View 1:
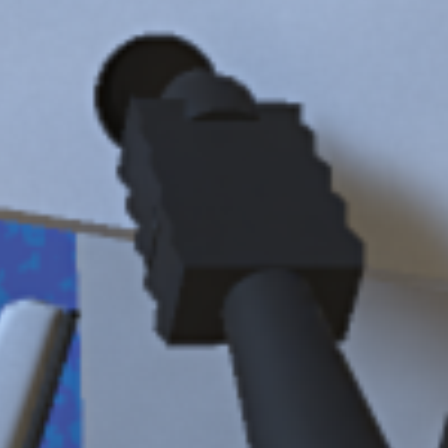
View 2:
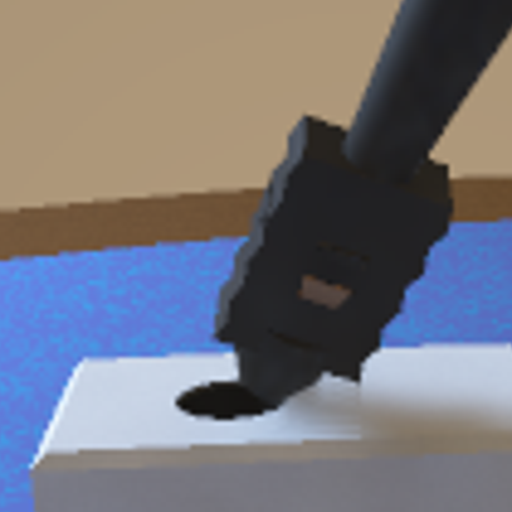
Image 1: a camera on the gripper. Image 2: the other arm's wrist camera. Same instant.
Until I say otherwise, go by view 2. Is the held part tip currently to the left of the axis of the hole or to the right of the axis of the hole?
right

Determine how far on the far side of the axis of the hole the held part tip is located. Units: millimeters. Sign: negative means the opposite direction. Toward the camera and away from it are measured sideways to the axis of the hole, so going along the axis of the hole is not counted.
1

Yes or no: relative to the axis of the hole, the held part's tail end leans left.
no

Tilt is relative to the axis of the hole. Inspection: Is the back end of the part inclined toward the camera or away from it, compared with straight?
The back end is inclined 25° toward the camera.

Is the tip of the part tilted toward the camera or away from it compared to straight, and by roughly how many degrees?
Away from the camera, 25°

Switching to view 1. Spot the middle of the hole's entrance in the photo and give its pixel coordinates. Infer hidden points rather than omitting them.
(157, 96)

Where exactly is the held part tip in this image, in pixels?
(196, 98)

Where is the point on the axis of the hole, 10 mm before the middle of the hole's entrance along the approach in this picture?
(140, 109)

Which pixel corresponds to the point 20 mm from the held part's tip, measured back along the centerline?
(240, 228)

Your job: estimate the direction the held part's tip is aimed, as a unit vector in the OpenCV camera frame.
[-0.30, -0.40, 0.87]

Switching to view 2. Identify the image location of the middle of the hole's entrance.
(231, 398)

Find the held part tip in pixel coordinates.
(266, 379)

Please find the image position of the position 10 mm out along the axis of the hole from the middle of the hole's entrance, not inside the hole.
(227, 310)

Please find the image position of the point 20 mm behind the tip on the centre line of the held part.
(337, 239)

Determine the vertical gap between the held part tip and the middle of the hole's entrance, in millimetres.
2

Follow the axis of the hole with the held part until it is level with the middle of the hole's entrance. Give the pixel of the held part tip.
(267, 395)

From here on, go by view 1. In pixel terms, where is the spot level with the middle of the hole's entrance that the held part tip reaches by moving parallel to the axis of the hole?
(198, 96)

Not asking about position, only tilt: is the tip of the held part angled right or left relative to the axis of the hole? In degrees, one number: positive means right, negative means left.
-17

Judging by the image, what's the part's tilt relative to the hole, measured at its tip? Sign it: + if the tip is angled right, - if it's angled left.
-17°
